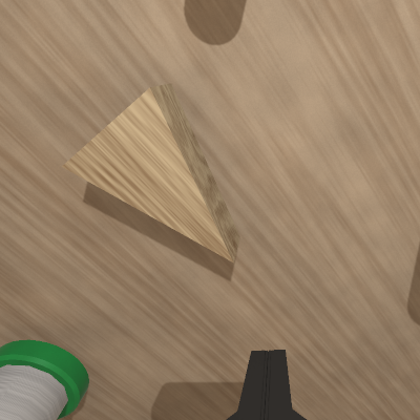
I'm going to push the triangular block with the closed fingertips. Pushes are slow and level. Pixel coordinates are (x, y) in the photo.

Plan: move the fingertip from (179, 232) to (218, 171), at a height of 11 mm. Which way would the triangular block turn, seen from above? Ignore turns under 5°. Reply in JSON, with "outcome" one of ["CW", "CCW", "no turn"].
{"outcome": "CCW"}

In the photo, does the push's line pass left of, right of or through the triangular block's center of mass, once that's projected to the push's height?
Right of it

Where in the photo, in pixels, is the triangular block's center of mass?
(162, 170)
